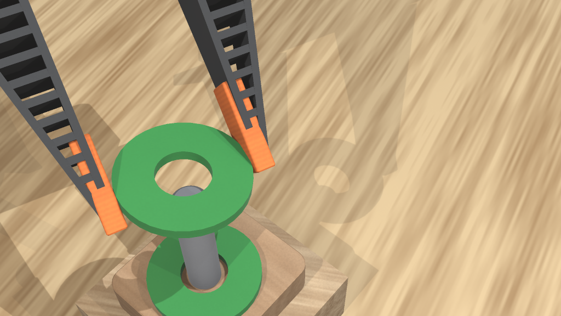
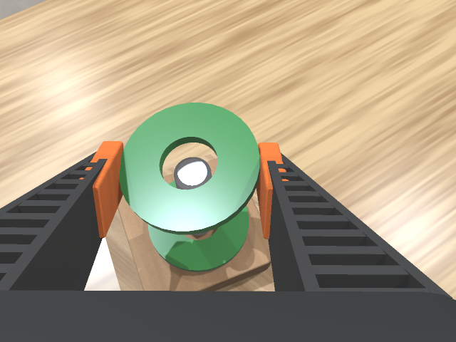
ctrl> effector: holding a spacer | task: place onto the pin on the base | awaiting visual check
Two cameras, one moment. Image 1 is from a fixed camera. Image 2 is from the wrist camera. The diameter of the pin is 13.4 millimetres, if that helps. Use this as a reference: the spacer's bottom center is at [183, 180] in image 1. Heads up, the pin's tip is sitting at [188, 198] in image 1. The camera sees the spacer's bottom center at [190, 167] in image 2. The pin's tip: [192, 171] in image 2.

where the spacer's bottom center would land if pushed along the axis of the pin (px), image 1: [186, 194]
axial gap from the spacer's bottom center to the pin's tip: 8 mm
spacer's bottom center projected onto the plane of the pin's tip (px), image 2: [191, 177]
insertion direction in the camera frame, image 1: [0.01, 0.61, 0.79]

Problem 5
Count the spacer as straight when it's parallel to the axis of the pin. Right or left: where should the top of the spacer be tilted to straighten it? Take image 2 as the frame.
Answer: right

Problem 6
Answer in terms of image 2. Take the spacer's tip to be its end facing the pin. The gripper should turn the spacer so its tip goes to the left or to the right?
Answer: So the tip goes to the left.

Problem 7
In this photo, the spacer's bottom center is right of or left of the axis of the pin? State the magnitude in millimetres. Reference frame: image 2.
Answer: 0 mm

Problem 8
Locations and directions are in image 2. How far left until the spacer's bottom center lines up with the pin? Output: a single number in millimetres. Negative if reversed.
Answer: 0
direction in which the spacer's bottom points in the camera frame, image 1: [-0.10, 0.65, 0.75]
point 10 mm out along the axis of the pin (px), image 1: [185, 181]
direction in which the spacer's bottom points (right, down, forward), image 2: [0.11, 0.43, 0.90]

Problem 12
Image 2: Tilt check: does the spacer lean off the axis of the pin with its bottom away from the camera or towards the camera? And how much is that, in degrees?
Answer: towards, 1°

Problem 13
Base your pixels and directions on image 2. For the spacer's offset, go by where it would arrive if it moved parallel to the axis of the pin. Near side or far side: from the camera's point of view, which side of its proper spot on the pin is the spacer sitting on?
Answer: Near side
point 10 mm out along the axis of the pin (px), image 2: [190, 159]

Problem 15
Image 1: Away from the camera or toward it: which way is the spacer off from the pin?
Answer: away

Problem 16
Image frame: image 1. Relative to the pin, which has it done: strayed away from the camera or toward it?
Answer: away
